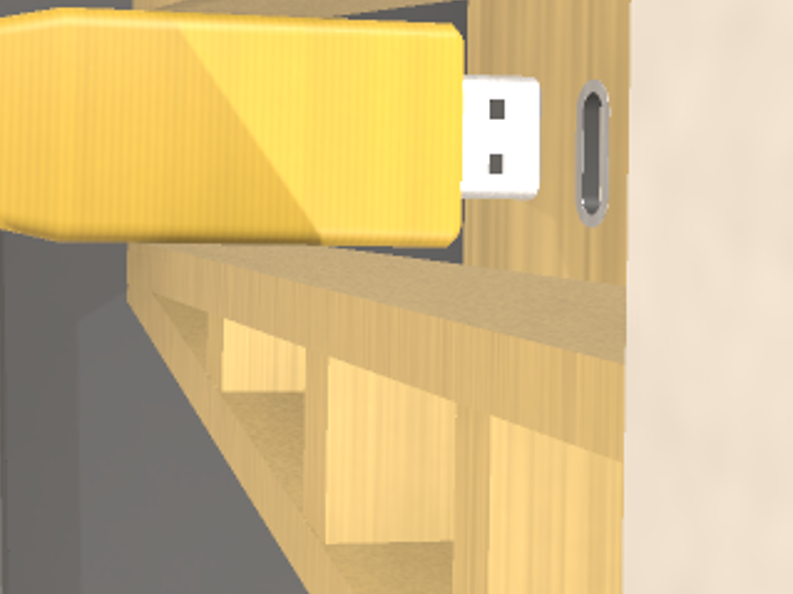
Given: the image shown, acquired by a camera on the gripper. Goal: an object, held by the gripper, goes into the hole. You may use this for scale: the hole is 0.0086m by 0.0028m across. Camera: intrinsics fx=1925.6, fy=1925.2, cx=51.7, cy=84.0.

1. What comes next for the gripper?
Move the object 0.0009 m down in the image and 0.0032 m farther from the camera. Then push it straight in.
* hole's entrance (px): (592,153)
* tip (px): (533,138)
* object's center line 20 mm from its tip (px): (252,130)
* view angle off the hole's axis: 61°
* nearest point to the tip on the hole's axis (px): (512,151)
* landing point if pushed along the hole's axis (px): (615,140)
